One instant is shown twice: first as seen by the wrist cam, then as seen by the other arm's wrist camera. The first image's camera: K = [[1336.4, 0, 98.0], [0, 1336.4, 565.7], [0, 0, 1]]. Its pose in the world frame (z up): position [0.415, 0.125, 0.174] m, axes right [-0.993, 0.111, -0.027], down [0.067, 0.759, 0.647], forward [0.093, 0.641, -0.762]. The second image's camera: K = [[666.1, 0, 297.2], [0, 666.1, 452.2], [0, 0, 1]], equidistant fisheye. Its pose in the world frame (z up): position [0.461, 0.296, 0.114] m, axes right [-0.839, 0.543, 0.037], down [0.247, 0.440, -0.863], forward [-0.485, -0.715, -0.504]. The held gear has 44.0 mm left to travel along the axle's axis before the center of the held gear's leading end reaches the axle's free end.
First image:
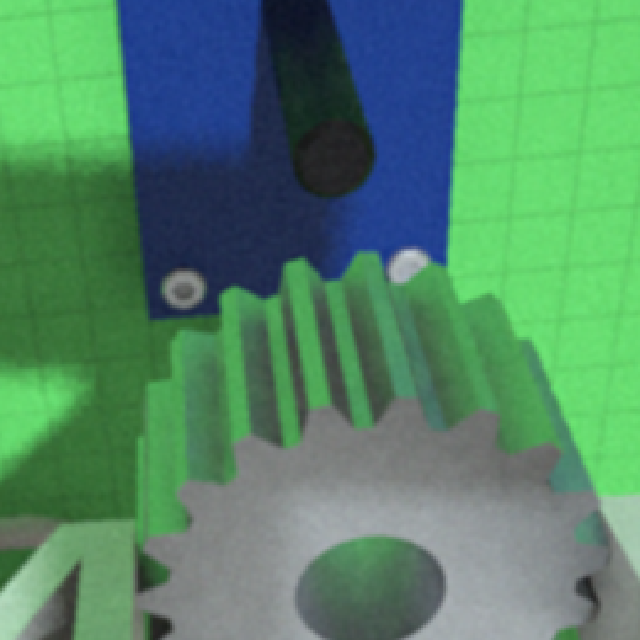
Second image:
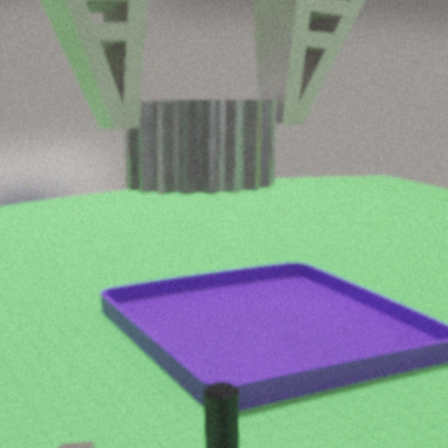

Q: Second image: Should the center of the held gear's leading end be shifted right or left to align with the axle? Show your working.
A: Leading end at (200, 184), axle at (221, 387)
Gap along the axis ≈ 44.0 mm
Pushed straight on, it lands at (203, 392)
Its miss has a component of 17.8 px left
Scale that way ≈ 4.64 px/mm
Offset = 17.8 / 4.64 = 3.8 mm
So: right
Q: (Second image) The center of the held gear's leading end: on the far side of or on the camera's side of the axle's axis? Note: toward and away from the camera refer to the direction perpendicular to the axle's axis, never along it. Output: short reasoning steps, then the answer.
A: The second image: leading end at (200, 184), axle at (221, 387)
The first image: leading end at (339, 436), axle at (335, 163)
Let g be the gap along the axis, d the offset away from the second image's camera, and s the offset to the right in the second image
s ≈ -3.8 mm
In the second image it looks 39.0 mm out along the axis: 0.91 g + 0.42 d + 0.01 s = 39.0
In the first image it looks 17.7 mm out along the axis: 0.42 g - 0.7 d + 0.58 s = 17.7
Solving: g = 43.9 mm, d = -2.1 mm
So: camera's side
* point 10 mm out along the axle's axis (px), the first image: (347, 210)
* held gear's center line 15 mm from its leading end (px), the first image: (366, 576)
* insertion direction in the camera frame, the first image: [0.03, -0.65, 0.76]
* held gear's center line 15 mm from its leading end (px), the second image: (200, 107)
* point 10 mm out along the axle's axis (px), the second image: (220, 344)
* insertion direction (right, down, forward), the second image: [-0.04, 0.86, 0.50]
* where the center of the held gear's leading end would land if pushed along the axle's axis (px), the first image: (288, 169)
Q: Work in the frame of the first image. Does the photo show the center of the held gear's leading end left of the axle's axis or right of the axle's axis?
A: left
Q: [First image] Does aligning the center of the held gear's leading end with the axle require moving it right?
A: yes
